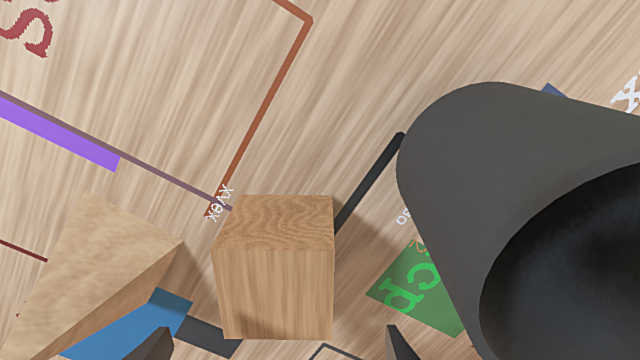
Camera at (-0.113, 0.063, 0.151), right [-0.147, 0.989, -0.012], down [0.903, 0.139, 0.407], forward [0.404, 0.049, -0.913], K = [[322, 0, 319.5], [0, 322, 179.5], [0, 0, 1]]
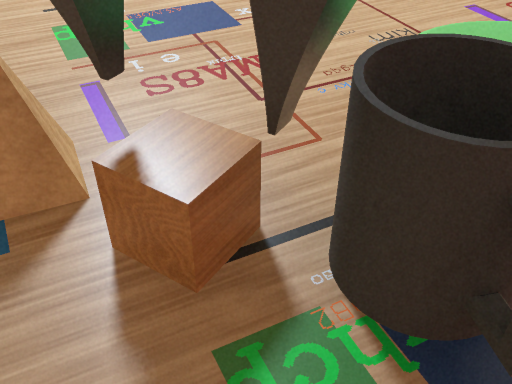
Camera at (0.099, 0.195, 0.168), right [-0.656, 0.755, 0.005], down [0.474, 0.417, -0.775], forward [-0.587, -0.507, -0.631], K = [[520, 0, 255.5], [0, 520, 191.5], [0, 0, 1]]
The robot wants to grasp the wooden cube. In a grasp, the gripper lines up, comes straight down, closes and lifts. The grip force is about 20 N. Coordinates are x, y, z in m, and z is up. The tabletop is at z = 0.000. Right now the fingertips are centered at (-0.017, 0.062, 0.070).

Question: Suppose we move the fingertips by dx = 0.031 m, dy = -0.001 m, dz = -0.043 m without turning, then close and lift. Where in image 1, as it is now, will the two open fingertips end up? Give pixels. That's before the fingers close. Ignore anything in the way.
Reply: (208, 307) and (354, 306)

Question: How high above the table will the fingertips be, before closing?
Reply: 0.027 m

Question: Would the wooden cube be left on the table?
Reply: No.

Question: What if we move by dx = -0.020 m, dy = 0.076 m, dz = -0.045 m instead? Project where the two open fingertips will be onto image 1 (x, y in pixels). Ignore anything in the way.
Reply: (377, 243) and (540, 241)

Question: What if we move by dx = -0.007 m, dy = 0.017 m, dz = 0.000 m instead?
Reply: (221, 328) and (439, 326)
